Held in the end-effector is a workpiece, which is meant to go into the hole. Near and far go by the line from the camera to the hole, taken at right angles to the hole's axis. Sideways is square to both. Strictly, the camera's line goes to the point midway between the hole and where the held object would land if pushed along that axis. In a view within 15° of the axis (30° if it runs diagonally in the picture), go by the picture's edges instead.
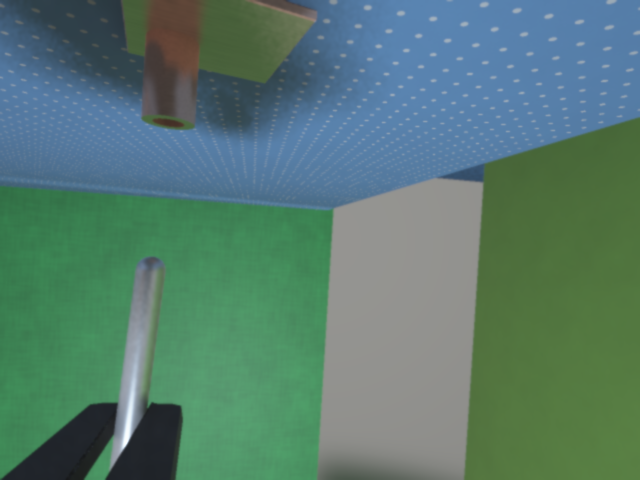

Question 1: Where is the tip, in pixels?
(152, 256)
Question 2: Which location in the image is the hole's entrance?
(168, 122)
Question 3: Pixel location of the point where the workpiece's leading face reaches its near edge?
(152, 257)
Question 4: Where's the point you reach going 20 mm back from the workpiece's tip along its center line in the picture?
(142, 331)
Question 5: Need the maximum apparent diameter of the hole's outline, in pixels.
33
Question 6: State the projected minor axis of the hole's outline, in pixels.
8
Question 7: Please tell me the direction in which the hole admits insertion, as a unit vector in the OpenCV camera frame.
[0.06, -1.00, -0.01]
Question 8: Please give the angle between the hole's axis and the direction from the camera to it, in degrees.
76
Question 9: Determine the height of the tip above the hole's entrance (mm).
36.4
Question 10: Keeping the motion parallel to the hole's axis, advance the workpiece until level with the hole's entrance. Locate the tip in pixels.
(160, 117)
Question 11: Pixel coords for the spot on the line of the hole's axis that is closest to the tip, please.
(160, 255)
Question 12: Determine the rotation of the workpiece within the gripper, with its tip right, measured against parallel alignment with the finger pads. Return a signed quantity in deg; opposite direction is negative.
8
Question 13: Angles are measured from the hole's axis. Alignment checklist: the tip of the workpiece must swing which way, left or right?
left
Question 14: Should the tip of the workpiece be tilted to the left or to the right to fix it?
The tip should be tilted to the left.
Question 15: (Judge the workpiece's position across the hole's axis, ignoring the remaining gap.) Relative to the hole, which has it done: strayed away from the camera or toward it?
toward
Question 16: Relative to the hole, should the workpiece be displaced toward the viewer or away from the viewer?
Away from the viewer
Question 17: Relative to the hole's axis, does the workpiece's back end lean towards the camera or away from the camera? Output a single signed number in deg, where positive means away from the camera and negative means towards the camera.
3
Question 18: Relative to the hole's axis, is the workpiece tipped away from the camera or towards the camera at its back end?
away
